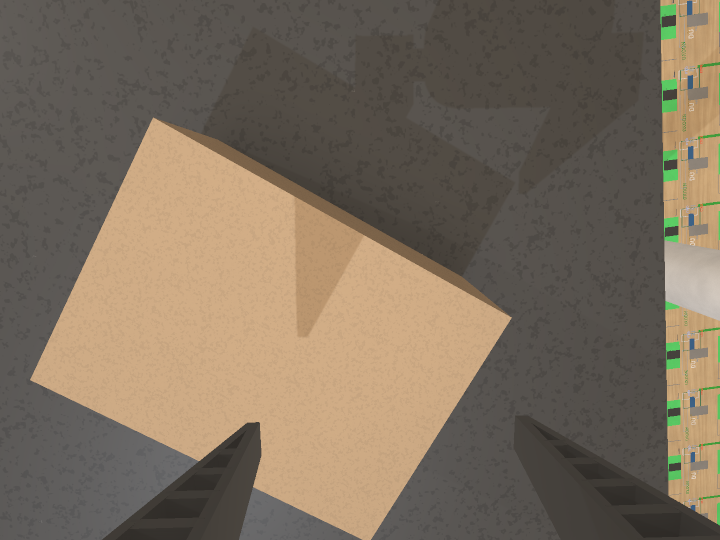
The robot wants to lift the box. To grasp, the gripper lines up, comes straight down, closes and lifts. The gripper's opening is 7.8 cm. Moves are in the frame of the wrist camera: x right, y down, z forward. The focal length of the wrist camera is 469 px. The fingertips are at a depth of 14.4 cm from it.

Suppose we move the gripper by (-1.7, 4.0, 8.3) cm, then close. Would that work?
No.

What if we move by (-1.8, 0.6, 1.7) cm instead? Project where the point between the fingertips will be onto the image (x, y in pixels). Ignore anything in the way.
(332, 434)

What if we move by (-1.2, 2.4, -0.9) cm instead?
(346, 527)

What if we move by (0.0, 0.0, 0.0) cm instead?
(387, 435)

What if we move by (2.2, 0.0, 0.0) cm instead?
(460, 435)

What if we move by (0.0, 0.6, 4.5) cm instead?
(381, 410)

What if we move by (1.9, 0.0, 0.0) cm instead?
(450, 435)
